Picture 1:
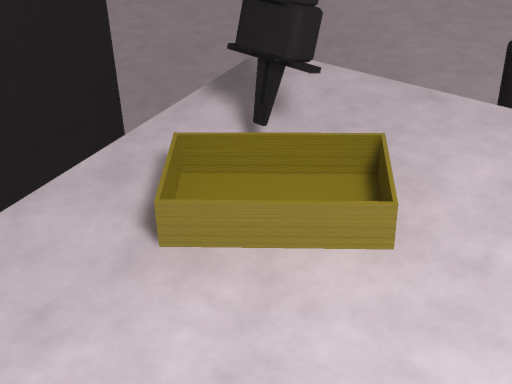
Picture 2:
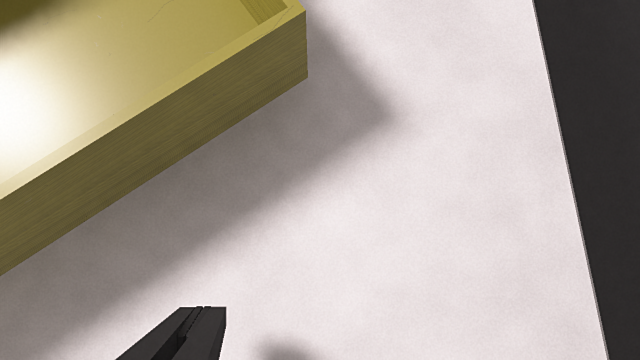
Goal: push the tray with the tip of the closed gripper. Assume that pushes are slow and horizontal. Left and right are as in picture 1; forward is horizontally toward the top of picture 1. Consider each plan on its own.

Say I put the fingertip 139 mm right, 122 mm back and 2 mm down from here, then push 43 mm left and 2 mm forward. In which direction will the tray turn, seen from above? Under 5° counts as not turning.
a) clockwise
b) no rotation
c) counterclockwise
b

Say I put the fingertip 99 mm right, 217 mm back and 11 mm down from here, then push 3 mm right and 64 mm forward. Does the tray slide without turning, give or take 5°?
No.

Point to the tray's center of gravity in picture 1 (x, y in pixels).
[277, 194]

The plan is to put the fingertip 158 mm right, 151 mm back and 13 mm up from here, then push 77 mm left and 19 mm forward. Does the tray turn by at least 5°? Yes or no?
No

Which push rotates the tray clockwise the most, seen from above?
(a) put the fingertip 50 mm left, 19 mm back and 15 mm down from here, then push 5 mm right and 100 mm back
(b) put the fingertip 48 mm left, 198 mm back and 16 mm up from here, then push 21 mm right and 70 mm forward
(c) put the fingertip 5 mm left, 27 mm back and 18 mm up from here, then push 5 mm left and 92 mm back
(b)

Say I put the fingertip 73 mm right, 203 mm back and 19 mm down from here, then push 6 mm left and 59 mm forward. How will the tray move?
It slides, and turns counterclockwise by about 20° (seen from above).

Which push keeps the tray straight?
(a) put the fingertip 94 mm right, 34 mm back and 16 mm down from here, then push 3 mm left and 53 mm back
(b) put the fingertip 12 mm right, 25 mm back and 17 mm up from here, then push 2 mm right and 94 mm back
(b)

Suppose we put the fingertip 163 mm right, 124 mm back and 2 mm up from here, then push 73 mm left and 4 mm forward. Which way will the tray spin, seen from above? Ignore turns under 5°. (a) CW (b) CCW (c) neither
c

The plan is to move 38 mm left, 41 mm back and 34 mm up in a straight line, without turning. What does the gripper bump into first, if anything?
Nothing
